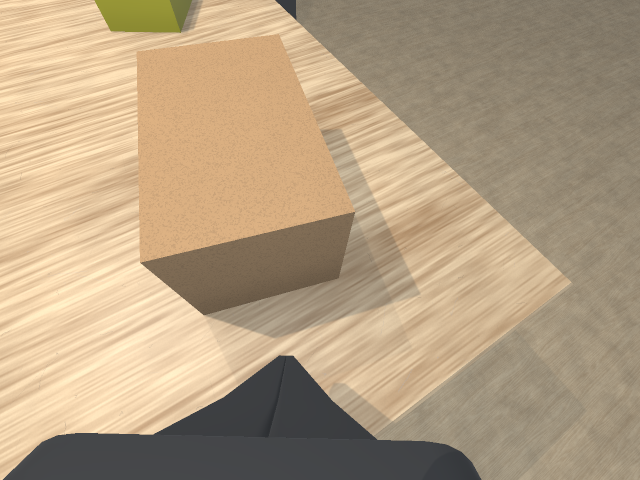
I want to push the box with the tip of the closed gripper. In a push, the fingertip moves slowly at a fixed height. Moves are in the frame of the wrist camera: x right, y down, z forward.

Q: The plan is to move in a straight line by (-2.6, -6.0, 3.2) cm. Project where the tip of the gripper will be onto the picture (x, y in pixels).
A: (245, 225)

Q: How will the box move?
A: It slides along with almost no turn.
